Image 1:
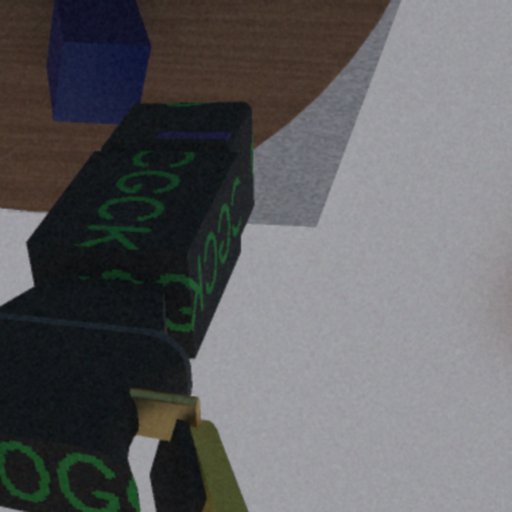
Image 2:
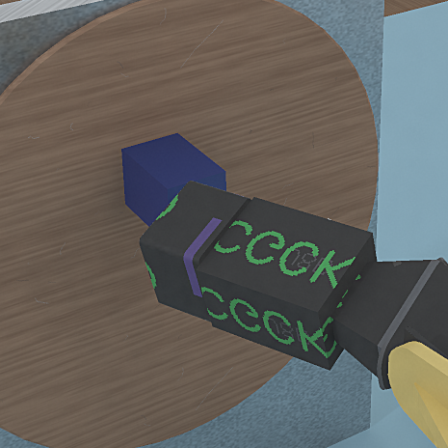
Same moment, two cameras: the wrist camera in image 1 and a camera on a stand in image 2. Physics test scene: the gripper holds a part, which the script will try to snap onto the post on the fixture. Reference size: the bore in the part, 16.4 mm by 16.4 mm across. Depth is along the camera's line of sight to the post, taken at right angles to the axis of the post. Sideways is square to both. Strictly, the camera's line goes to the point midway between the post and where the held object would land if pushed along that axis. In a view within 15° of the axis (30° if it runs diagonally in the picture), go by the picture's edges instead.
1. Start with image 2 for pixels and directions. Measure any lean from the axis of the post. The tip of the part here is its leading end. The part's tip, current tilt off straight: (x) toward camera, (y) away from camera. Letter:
x
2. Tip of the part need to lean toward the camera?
No
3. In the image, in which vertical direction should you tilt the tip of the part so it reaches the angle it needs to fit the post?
Up
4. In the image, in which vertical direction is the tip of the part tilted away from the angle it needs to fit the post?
Down
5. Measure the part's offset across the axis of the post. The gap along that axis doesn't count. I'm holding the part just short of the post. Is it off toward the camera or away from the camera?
It's off toward the camera.
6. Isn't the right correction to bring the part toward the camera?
No
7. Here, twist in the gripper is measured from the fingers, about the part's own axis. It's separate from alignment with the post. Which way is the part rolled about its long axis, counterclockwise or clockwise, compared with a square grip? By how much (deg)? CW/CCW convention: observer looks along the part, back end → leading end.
Counterclockwise, 16°
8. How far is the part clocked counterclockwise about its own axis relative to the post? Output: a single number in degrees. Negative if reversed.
16
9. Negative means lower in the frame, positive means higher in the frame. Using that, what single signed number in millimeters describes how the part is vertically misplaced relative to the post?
-9.1 mm
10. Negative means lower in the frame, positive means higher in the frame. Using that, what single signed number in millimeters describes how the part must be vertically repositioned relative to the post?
+9.1 mm
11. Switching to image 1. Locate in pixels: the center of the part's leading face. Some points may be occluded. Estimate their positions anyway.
[192, 157]
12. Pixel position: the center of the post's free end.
[100, 84]
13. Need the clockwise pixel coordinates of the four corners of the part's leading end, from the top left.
[129, 102], [252, 100], [254, 211], [140, 206]
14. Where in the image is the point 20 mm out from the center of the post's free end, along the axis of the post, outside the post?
[112, 137]
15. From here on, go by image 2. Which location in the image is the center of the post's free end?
[198, 209]
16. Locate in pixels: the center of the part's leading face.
[174, 241]
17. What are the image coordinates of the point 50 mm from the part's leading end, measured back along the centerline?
[373, 308]
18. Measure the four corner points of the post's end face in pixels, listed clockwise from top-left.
[167, 189], [225, 171], [227, 228], [170, 247]
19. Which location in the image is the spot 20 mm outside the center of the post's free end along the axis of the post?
[241, 246]
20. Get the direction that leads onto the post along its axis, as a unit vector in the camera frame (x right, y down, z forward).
[-0.53, -0.36, 0.77]
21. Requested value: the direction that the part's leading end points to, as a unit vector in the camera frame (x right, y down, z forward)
[-0.84, -0.21, 0.50]
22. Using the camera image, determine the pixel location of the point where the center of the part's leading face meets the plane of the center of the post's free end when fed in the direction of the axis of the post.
[140, 209]
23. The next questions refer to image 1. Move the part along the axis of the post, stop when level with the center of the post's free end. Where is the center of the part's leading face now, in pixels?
[176, 112]
